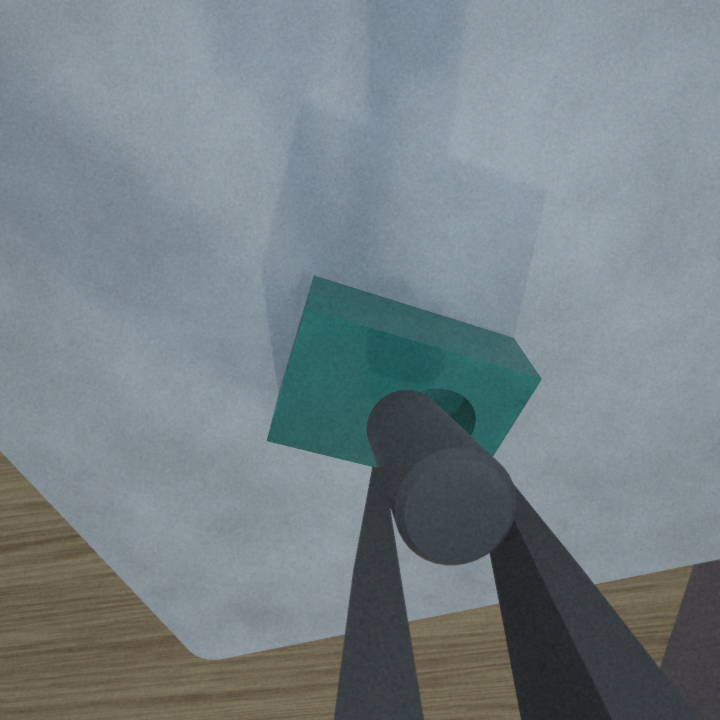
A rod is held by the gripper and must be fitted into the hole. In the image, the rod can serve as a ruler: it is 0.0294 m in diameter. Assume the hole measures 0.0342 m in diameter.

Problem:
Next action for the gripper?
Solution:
Swing the rod's tail end 9 degrees left and 20 degrees farther from the camera, pivoting on its tip. Shift the rod 11.4 mm right and 9.3 mm farther from the camera. Then slide it straight in.
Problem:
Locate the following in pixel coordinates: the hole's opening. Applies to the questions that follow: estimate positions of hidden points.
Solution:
(433, 423)
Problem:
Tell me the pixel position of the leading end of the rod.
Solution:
(404, 426)
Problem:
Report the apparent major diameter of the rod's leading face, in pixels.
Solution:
67 px
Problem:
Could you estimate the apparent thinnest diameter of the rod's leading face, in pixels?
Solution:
63 px
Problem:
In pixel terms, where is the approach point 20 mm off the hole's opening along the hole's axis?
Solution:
(442, 457)
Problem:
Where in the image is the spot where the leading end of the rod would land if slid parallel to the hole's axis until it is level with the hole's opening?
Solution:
(401, 411)
